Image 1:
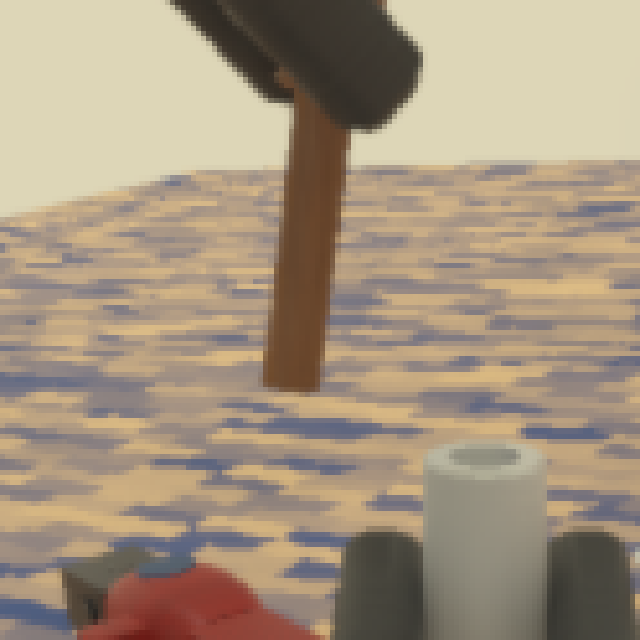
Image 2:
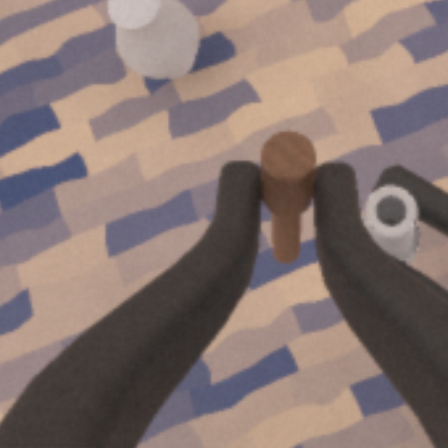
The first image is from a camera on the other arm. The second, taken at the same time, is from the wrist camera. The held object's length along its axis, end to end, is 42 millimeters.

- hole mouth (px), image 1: (484, 456)
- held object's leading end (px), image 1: (290, 385)
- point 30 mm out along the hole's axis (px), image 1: (484, 91)
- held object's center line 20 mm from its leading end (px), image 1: (316, 164)
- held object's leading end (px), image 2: (286, 250)
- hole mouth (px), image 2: (391, 210)
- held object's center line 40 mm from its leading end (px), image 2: (288, 160)
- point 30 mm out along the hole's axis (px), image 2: (397, 162)
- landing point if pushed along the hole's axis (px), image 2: (286, 253)
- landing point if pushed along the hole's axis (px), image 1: (291, 413)
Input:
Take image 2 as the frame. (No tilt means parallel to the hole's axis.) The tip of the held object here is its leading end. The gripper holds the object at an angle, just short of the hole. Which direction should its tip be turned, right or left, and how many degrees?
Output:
Right, 3.9 degrees
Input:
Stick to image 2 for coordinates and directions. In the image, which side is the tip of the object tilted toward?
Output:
Left
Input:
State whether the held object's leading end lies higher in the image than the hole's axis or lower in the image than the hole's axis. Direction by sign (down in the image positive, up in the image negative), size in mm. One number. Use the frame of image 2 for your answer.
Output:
+8.2
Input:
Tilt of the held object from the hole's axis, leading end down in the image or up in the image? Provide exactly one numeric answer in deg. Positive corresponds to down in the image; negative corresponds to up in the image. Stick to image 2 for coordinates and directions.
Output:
+6.8
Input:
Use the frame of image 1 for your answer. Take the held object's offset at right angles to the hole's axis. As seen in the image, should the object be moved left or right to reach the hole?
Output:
Right
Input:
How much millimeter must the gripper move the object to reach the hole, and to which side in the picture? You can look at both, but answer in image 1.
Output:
16.5 mm to the right
